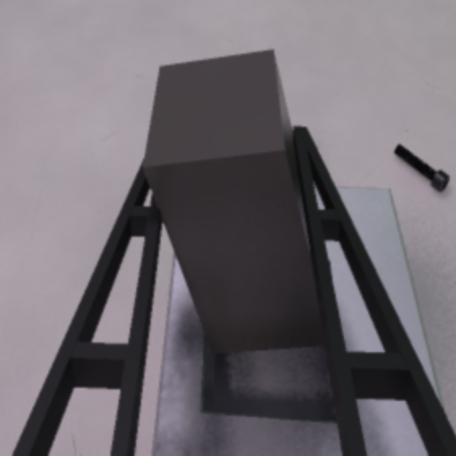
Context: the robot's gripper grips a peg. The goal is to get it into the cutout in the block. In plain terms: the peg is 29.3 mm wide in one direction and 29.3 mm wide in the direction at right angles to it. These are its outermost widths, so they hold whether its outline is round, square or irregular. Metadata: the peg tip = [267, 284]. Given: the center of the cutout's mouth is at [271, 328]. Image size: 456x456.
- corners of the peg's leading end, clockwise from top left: [215, 235], [314, 225], [331, 345], [212, 353]
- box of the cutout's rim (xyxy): [202, 256, 348, 420]
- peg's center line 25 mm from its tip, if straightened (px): [265, 228]
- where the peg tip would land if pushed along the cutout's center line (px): [267, 294]
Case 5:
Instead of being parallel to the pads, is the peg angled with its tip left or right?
right
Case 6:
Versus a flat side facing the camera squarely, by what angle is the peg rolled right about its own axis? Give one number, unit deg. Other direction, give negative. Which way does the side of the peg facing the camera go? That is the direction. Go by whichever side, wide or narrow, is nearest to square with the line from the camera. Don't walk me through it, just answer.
-13.9
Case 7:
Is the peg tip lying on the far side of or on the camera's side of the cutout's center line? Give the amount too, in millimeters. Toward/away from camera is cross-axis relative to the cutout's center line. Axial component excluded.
7.7 mm to the far side
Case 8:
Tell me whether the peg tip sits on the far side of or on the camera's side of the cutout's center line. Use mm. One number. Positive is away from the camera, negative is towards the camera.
7.7
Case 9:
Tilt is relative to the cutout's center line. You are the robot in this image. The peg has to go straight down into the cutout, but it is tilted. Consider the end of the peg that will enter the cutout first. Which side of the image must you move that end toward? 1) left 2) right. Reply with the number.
1
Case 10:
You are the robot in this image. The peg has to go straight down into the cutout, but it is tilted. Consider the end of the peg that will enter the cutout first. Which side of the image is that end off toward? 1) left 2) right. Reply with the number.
2
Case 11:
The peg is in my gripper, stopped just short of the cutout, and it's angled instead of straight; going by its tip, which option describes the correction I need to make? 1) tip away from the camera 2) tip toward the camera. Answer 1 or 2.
1
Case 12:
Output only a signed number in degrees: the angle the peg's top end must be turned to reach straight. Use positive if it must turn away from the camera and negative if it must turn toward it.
-4.2
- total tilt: 10.4°
